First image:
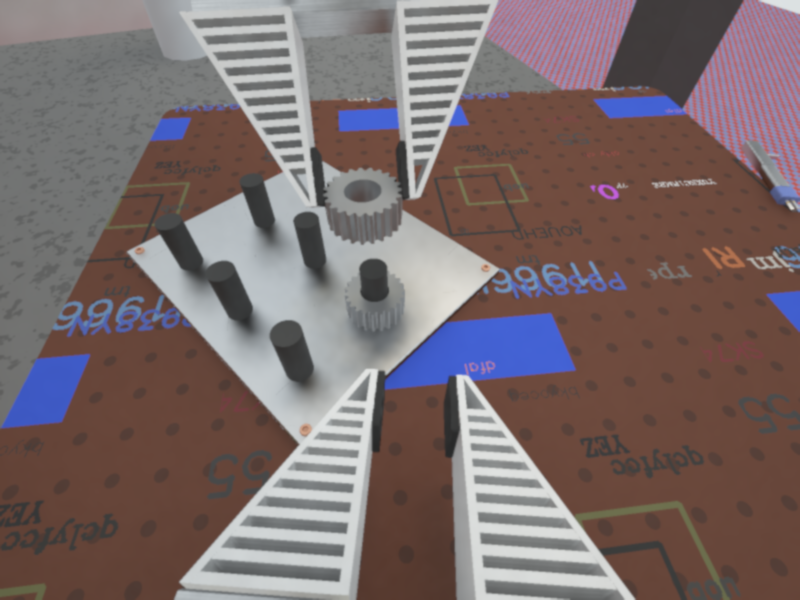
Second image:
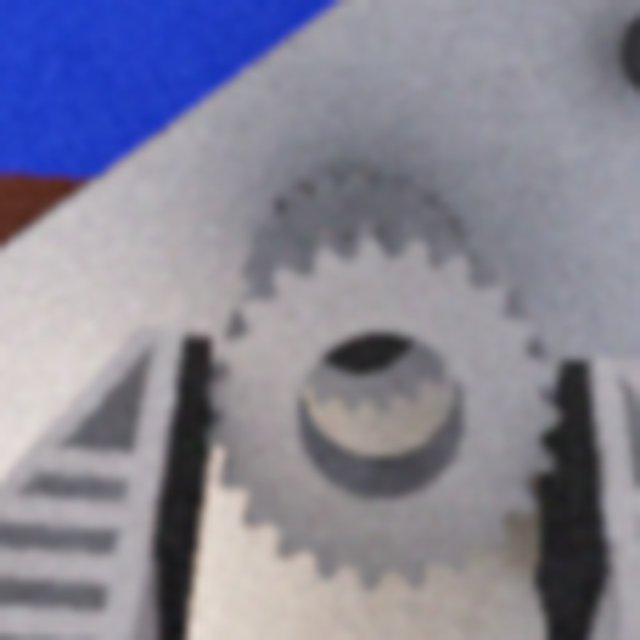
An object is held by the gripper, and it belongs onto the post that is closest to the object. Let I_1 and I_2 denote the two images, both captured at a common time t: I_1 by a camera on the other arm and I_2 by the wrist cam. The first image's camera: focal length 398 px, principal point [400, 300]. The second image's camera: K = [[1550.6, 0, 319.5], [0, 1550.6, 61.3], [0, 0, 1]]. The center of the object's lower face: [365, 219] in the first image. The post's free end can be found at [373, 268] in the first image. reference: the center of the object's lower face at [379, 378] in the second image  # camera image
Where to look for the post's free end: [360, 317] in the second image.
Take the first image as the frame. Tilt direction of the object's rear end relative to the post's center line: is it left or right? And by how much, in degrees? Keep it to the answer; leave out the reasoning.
Left, 1 degree
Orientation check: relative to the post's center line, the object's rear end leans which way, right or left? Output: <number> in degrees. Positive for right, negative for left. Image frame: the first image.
-1
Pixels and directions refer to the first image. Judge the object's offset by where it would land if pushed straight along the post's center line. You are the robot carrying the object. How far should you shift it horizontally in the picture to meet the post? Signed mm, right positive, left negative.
+1.9 mm
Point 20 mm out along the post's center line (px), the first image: [371, 233]
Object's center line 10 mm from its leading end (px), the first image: [363, 197]
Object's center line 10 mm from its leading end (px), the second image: [381, 406]
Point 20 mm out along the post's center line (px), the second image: [358, 357]
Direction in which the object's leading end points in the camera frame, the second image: [0.02, -0.02, 1.00]
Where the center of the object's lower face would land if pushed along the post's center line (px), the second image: [378, 320]
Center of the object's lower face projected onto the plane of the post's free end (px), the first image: [368, 268]
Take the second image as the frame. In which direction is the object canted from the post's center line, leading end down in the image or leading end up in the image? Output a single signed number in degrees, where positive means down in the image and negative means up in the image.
0
